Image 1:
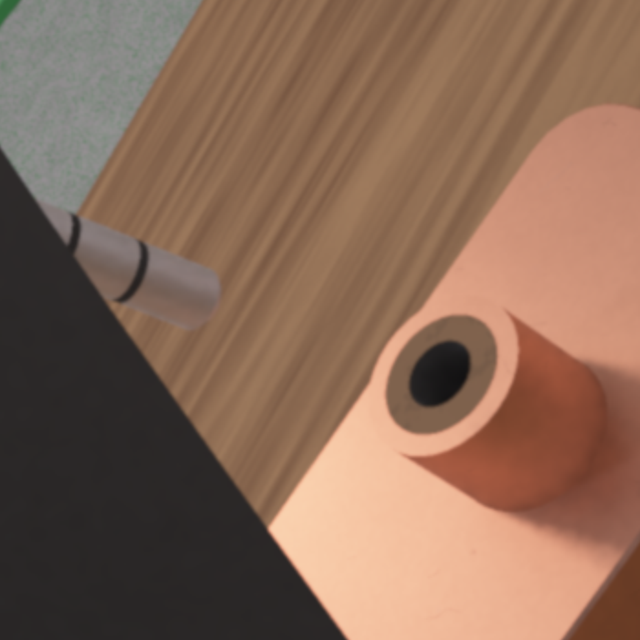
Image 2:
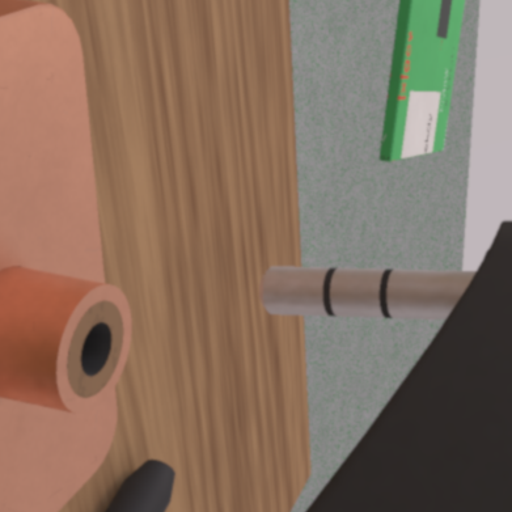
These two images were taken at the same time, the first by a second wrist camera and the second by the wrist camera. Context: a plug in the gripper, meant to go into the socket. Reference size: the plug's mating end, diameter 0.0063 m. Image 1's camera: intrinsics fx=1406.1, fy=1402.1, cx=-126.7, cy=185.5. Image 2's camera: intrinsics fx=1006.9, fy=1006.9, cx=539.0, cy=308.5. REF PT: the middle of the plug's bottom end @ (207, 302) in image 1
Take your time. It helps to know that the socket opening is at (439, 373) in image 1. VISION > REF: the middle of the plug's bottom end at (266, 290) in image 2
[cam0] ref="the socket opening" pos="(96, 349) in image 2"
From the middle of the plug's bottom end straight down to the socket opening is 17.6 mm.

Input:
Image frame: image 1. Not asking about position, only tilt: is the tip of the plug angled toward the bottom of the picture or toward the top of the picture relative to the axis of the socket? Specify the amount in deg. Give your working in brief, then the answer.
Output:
Tip at (207, 302)
10 mm back along its center line: (120, 268)
If it were straight, that would be at (130, 254)
The difference has a component of 17.3 px toward the bottom of the picture
At about 10.44 px/mm, that's 17.3 / 10.44 = 1.7 mm
Its back end leans asin(1.7 / 10) = 10° that way, so its tip points toward the top of the picture
Final answer: Up, 10 deg
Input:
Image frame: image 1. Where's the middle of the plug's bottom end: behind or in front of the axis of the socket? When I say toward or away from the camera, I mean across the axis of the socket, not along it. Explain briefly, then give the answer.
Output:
Image 1: tip at (207, 302), socket at (439, 373)
Image 2: tip at (266, 290), socket at (96, 349)
Let g be the gap along the axis, d the offset away from image 1's camera, and s the offset downward in image 1
s ≈ 6.3 mm
In image 1 it looks 20.9 mm out along the axis: 0.75 g + 0.66 d - 0.02 s = 20.9
In image 2 it looks -12.1 mm across the axis (down is positive): -0.6 d - 0.8 s = -12.1
Solving: g = 17.7 mm, d = 11.8 mm
Final answer: Behind
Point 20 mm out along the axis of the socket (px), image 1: (287, 273)
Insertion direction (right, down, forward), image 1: [0.81, 0.49, 0.32]
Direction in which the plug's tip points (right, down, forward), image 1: [0.89, 0.35, 0.28]
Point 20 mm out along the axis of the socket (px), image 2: (246, 380)
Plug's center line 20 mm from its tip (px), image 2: (413, 294)
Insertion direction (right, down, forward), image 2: [-0.98, -0.19, 0.10]
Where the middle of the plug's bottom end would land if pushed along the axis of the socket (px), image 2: (141, 265)
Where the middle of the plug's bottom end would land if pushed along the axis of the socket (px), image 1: (333, 382)
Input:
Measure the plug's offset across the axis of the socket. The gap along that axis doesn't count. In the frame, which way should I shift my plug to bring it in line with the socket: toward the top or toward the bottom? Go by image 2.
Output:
bottom
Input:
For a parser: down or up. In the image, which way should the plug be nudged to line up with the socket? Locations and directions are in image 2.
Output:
down
